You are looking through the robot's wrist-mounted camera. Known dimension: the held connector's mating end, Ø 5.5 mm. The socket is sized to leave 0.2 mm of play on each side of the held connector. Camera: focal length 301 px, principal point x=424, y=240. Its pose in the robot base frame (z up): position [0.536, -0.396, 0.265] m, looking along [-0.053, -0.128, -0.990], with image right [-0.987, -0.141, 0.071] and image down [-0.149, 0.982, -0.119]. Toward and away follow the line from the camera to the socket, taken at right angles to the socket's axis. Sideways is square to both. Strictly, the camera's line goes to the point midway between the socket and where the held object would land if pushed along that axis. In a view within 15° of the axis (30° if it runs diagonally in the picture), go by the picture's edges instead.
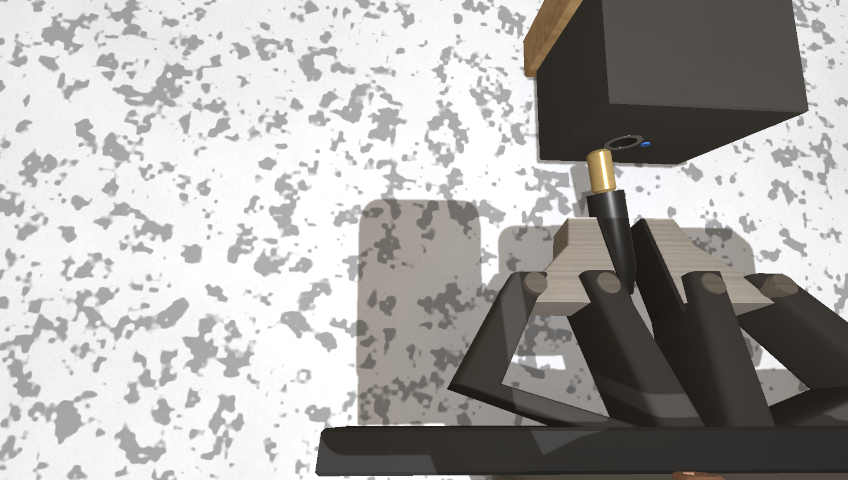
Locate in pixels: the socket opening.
x=622, y=142

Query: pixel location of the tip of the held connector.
x=597, y=151

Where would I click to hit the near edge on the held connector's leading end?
x=597, y=149

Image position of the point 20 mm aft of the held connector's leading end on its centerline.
x=610, y=227

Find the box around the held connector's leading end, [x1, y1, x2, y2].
[589, 148, 606, 153]

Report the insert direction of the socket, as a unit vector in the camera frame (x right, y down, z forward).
[0.01, -0.99, 0.12]

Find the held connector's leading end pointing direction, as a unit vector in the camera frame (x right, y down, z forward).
[-0.15, -0.99, 0.01]

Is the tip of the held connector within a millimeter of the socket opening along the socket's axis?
yes

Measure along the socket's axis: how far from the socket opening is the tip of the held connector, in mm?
1 mm

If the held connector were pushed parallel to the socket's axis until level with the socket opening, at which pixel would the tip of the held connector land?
x=597, y=149

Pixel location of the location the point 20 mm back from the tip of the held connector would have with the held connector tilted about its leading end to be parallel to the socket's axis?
x=602, y=227

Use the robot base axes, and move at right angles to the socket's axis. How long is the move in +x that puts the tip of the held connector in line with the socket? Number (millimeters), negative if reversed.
-4

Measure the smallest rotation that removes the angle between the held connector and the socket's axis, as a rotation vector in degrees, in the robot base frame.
[6, 1, -10]

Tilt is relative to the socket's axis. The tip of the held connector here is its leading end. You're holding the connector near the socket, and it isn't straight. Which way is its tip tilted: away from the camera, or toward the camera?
toward

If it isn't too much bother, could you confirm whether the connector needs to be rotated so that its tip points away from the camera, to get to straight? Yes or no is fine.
Yes

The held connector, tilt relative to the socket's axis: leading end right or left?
left

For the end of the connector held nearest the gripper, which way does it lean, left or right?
right

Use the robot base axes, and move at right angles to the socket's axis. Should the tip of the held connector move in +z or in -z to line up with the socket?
+z

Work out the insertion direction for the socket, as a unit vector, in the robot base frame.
[0.13, -0.99, 0.00]

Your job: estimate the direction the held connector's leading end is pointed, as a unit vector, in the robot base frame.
[0.30, -0.95, 0.10]

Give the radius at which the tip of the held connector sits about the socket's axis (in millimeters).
6 mm
